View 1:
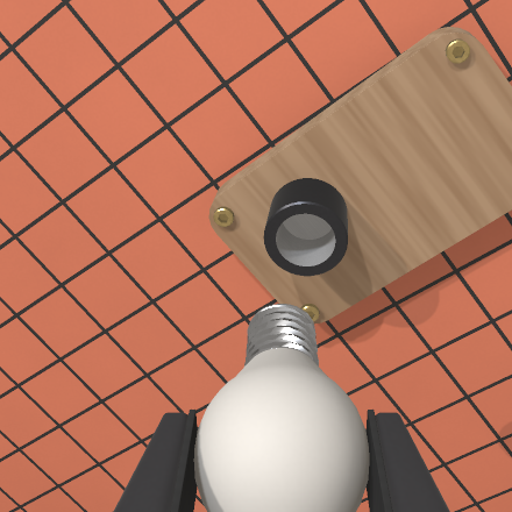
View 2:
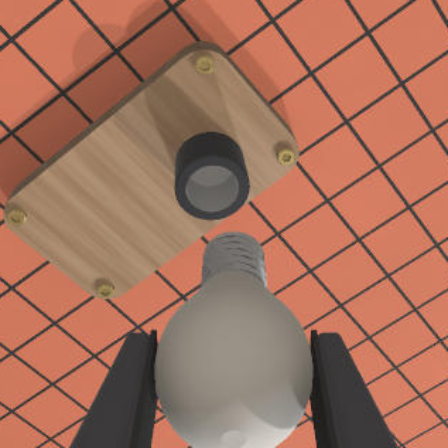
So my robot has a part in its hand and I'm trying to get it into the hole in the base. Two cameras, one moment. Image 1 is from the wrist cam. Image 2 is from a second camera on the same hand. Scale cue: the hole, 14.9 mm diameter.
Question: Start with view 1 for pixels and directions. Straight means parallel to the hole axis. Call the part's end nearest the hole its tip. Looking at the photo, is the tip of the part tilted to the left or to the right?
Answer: To the left.

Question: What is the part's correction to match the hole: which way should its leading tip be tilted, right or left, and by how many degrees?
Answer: Right, 5 degrees

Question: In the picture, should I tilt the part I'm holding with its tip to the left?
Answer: No

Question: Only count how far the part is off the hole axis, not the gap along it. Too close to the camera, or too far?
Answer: Too far.

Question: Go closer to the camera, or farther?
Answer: Closer.

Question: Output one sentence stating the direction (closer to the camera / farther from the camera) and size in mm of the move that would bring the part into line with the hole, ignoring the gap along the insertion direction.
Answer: Move it 3 mm closer to the camera.

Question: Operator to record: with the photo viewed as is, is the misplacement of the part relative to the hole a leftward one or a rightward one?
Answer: Leftward

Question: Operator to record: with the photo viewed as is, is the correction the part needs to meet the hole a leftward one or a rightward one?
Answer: Rightward
